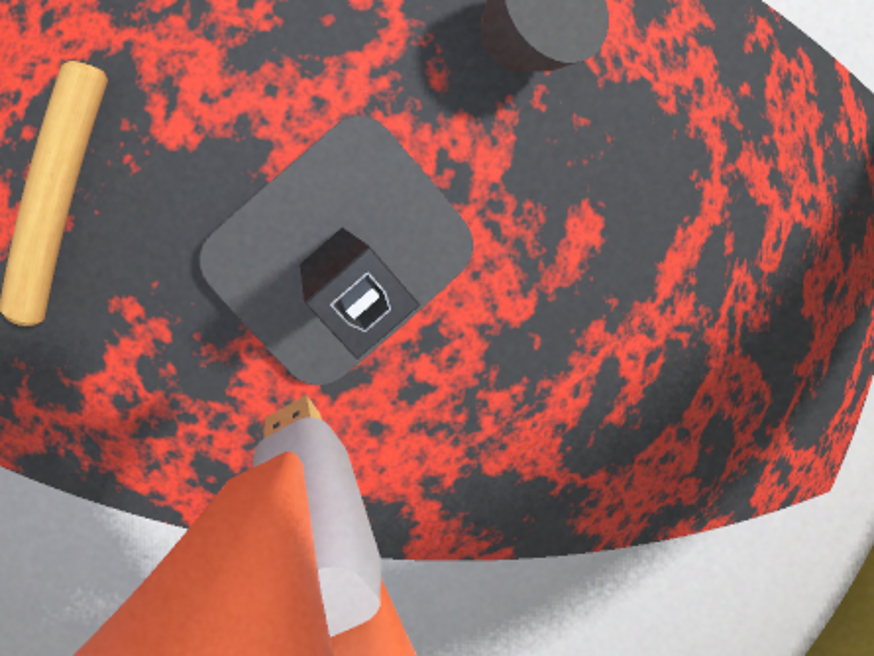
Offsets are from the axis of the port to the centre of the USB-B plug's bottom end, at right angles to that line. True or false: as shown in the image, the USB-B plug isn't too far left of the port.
False

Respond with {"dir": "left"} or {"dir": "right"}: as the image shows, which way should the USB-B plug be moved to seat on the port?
{"dir": "right"}

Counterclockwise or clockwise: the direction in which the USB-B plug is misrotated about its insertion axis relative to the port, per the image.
clockwise

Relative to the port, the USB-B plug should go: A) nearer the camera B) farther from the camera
A

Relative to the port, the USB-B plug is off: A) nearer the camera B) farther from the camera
B
